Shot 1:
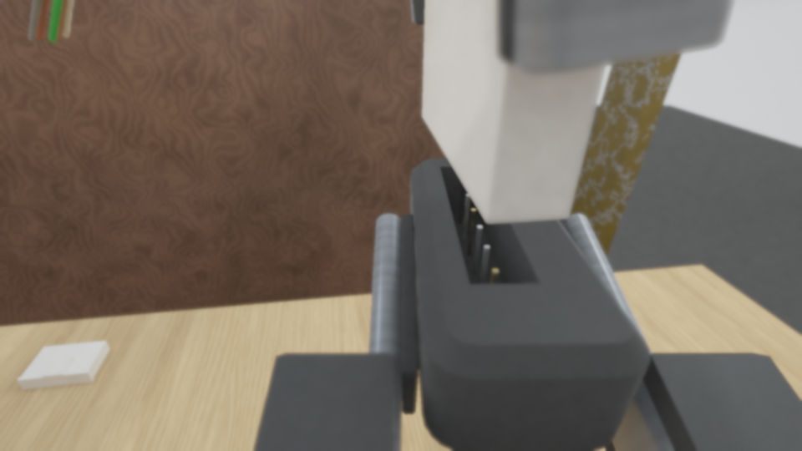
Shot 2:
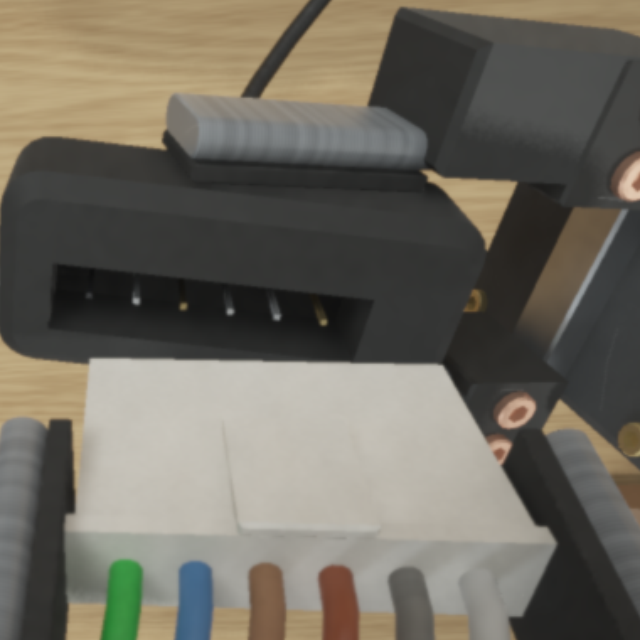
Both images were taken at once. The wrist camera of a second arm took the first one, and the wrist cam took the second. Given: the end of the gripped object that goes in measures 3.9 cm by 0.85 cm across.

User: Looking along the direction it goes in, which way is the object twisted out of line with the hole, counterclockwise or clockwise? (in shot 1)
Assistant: It's twisted 6° counterclockwise out of line.
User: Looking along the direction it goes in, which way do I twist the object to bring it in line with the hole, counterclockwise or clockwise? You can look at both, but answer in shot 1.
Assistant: Twist it 6° clockwise.
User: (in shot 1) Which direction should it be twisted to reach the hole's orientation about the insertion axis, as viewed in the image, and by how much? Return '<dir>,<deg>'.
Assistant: clockwise,6
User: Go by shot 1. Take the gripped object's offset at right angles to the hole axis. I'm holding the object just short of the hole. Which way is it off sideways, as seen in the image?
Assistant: Left.
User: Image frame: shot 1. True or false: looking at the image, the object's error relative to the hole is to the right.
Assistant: False
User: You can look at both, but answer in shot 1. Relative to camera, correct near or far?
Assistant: Far
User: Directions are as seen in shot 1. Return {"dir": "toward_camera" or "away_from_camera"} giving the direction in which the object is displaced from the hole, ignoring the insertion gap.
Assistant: {"dir": "toward_camera"}
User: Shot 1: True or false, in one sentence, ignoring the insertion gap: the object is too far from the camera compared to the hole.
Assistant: False, it is not too far from the camera.
